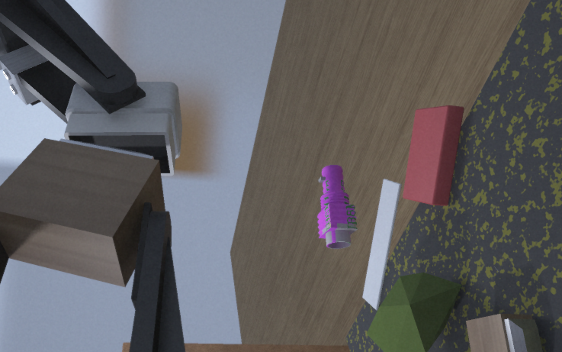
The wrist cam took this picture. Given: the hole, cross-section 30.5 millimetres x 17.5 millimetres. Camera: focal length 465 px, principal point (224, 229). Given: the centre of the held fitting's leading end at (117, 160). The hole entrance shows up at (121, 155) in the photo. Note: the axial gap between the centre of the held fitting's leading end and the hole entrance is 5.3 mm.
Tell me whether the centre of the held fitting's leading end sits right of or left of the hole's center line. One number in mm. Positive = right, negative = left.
-0.9
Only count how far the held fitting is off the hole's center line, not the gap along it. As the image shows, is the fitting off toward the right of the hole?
No
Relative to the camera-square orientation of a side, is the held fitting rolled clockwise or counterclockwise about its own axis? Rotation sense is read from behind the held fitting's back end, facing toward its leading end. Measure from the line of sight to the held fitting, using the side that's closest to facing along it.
Counterclockwise
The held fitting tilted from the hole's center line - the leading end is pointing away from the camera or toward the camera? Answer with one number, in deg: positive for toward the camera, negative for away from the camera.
-1.4
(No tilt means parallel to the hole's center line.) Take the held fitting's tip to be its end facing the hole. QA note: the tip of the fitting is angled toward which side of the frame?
Right
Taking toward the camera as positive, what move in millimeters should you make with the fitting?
-3.0 mm
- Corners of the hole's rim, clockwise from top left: (68, 135), (164, 135), (170, 173), (82, 173)
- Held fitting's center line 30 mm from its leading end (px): (71, 226)
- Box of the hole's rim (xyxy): [68, 135, 170, 173]
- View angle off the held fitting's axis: 47.9 degrees
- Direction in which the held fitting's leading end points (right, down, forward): [0.28, -0.70, 0.65]
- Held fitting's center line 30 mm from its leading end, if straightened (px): (102, 237)
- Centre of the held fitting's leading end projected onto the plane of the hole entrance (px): (120, 148)
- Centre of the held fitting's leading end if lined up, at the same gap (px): (119, 167)
